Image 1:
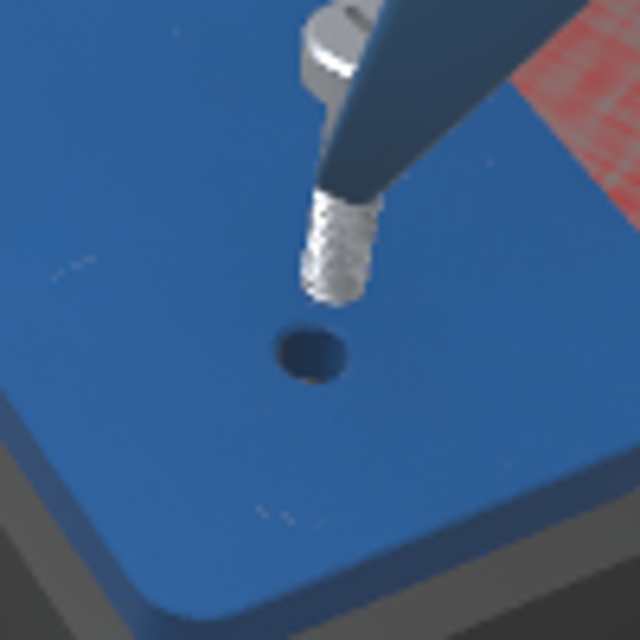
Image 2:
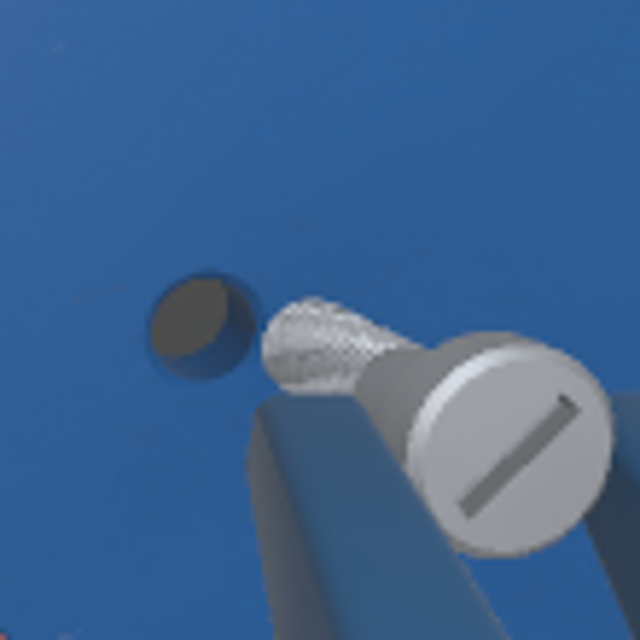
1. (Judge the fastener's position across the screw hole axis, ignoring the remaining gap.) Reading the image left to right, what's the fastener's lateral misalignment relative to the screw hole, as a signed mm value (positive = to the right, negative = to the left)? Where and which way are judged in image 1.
+0.8 mm
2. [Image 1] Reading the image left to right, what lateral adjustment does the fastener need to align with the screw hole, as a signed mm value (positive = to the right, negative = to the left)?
-0.8 mm
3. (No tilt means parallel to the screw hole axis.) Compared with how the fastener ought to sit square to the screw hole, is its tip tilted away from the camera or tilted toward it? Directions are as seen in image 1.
Toward it
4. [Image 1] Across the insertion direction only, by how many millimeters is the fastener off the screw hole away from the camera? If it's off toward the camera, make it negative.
+5.3 mm
